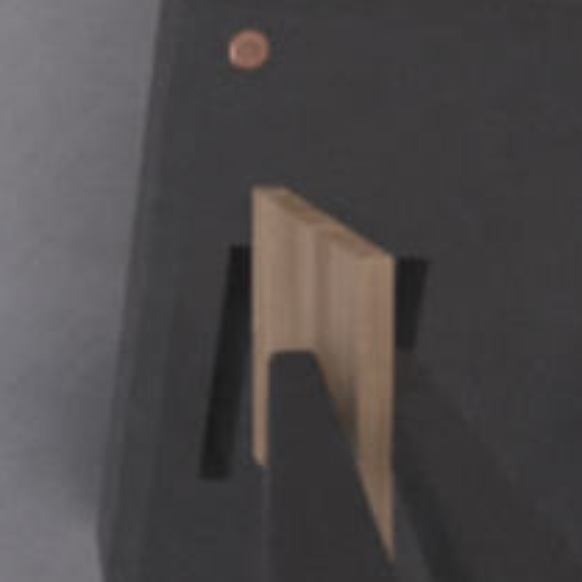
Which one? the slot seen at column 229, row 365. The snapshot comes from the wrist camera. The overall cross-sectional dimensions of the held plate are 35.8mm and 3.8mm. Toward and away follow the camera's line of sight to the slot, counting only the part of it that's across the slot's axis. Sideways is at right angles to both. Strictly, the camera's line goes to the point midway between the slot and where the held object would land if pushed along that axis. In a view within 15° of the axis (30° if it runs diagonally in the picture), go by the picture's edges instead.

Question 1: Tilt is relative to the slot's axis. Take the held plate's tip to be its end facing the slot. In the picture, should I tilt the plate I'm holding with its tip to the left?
No
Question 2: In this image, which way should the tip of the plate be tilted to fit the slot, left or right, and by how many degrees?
Right, 8 degrees
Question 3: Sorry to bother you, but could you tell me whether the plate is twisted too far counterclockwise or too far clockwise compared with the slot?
Counterclockwise
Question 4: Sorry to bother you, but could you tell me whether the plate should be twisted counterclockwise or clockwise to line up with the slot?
Clockwise
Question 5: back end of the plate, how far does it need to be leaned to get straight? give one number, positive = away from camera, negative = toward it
+8°
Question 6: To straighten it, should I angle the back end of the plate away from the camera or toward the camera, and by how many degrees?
Away from the camera, 8 degrees
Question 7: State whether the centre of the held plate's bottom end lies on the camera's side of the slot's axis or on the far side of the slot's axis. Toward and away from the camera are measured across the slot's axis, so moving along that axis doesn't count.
camera's side
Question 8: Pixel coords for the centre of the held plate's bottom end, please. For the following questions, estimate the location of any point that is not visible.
(267, 322)
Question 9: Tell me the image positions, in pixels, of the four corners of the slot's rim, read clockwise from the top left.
(230, 244), (263, 247), (229, 481), (197, 479)
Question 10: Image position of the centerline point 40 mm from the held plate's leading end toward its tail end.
(371, 422)
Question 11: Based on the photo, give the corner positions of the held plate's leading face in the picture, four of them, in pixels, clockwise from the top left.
(252, 188), (281, 186), (282, 453), (254, 455)
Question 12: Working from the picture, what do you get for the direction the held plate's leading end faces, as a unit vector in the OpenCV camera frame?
[-0.14, -0.09, 0.99]
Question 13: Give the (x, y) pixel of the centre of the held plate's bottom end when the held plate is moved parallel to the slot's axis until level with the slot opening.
(249, 279)
